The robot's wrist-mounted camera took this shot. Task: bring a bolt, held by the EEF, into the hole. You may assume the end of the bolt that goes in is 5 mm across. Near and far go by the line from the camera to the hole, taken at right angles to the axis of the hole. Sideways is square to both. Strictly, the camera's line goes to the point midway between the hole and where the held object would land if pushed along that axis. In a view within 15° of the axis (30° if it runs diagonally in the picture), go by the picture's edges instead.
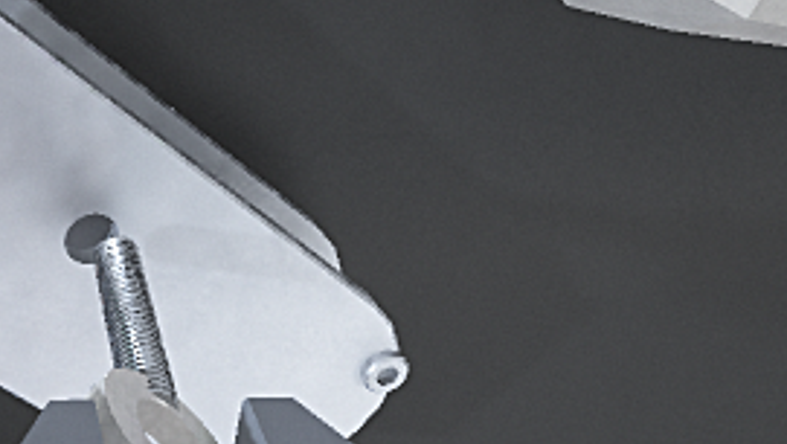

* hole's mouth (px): [91, 239]
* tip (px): [115, 255]
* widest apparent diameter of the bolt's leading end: 47 px
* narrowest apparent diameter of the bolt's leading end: 39 px
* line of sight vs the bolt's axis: 30°
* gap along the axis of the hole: 0.4 cm
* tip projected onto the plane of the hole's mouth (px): [107, 236]
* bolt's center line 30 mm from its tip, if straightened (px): [196, 431]

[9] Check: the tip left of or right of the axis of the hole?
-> right

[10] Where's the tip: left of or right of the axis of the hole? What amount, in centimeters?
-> right, 0.2 cm

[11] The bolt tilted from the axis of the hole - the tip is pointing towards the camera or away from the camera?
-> away

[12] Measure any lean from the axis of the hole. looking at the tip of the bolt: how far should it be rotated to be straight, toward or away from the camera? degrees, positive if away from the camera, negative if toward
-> -3°

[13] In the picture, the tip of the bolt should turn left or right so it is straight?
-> left
